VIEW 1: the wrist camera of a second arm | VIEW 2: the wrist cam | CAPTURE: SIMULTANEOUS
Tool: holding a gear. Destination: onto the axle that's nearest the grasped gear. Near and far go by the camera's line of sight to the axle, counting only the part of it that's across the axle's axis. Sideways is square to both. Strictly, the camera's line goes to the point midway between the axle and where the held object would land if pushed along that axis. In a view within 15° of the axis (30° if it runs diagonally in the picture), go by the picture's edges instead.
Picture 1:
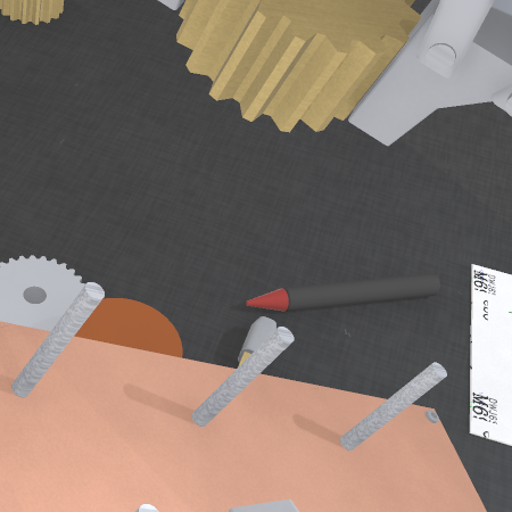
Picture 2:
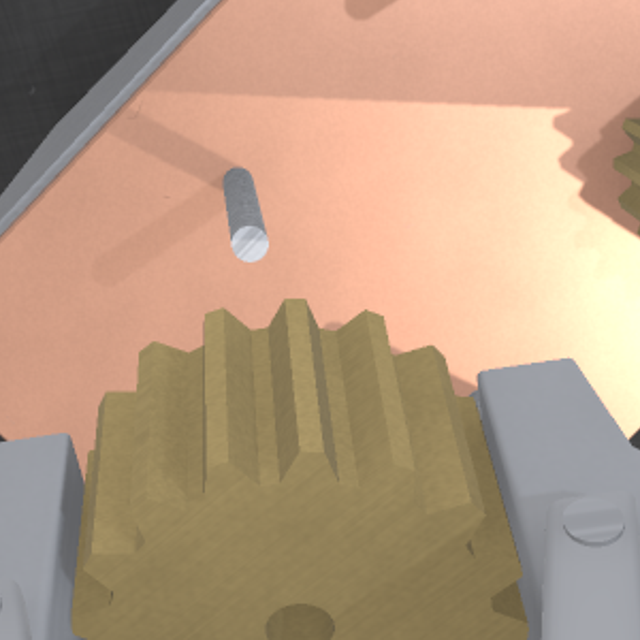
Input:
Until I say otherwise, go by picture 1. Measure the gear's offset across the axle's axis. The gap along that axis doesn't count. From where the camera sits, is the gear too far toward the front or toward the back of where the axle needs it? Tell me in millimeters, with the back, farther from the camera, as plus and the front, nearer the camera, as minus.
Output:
-2.3 mm

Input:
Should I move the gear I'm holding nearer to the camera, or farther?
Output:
I should move it farther.

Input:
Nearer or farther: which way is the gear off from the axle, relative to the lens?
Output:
Nearer

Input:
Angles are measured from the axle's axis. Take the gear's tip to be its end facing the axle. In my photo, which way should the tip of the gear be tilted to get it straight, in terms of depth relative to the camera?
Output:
Toward the camera

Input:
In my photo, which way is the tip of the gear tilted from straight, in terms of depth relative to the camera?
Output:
Away from the camera

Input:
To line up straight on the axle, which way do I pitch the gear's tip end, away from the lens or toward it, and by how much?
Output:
Toward the lens, 18°

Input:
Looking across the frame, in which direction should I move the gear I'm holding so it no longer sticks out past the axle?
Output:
To the right.

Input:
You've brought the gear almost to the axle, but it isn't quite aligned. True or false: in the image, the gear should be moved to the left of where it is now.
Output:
False

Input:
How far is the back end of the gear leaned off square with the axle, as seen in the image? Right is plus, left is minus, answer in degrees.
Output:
-4°

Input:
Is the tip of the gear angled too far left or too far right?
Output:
Too far right
